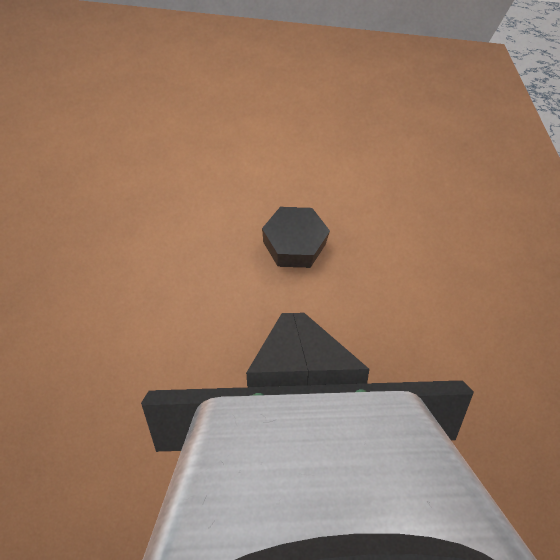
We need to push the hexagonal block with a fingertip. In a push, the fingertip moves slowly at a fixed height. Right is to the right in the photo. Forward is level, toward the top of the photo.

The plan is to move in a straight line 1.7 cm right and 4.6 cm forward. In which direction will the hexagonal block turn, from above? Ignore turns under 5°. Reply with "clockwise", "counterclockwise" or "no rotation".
counterclockwise

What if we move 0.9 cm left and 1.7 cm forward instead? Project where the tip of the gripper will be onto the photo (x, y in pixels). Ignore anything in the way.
(278, 295)

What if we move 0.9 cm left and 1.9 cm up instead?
(278, 310)

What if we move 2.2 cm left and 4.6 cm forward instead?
(261, 257)
